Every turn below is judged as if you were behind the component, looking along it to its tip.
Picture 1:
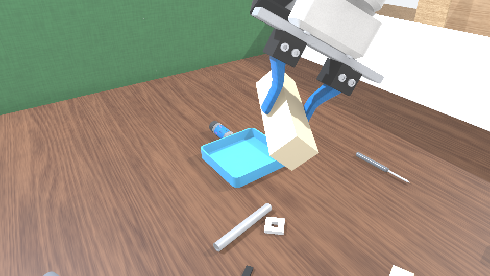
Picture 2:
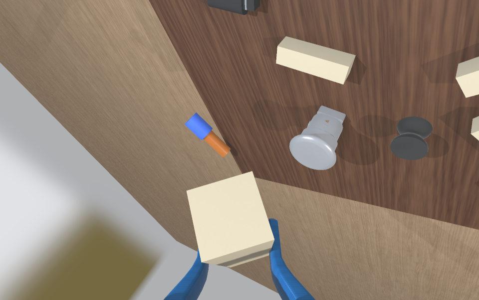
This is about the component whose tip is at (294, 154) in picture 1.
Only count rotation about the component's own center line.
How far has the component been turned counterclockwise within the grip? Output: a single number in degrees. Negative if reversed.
16
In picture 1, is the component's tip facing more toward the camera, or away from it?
toward
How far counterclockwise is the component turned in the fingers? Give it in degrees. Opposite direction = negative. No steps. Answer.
16
